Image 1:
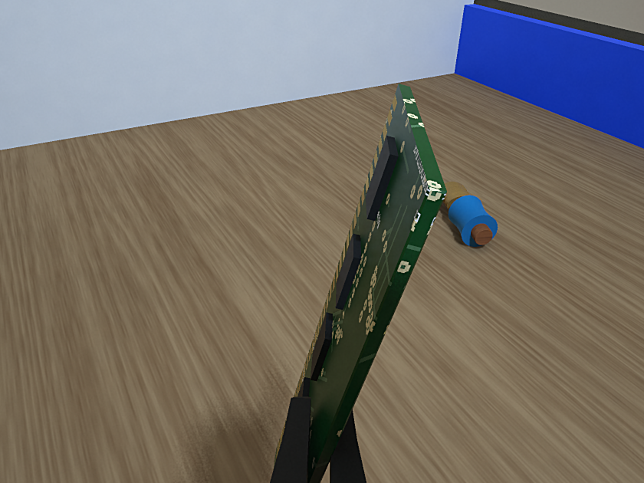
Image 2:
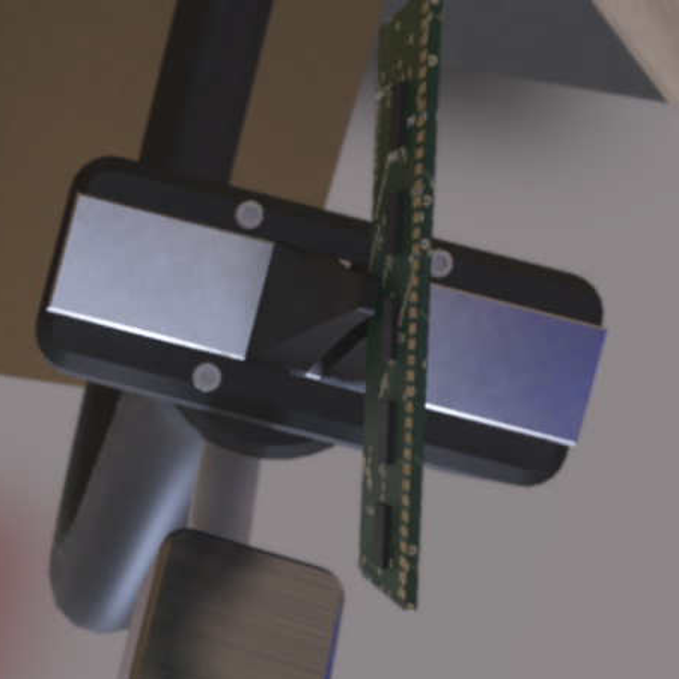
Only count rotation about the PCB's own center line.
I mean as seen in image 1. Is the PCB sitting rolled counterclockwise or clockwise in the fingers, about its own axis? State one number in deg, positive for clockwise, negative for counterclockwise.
13
